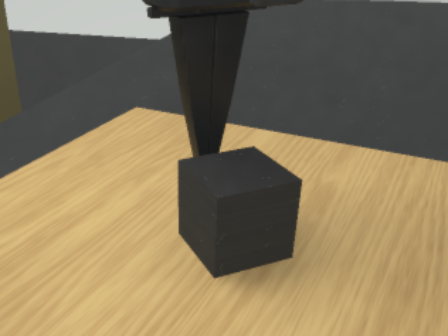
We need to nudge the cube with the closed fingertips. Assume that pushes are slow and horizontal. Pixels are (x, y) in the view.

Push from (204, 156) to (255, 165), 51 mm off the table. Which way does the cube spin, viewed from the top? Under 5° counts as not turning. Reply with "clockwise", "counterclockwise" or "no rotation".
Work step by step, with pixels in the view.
In the view, it goes mostly right.
The center of mass is at (235, 208). Projected to the push's height, it's at (236, 184).
The push's line passes above the center of mass.
Pushing right, above the center of mass, turns it clockwise.
Answer: clockwise
